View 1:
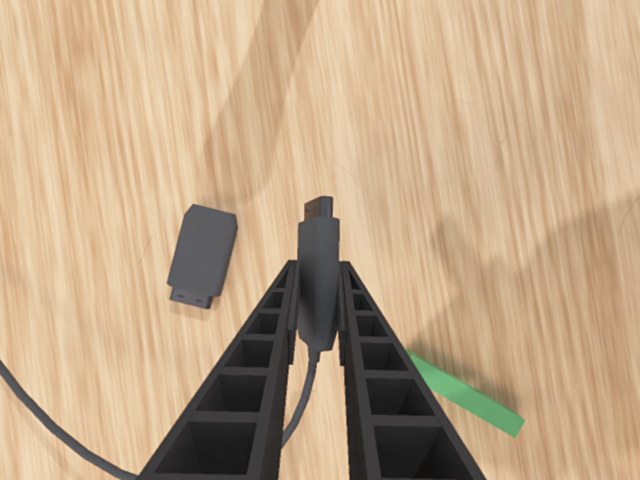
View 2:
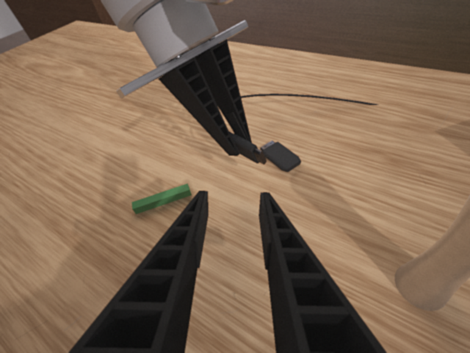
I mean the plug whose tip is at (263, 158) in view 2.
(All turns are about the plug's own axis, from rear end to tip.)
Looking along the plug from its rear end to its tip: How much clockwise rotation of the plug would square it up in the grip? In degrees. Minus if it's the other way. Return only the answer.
-19

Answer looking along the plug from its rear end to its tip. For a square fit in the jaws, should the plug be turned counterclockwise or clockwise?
counterclockwise
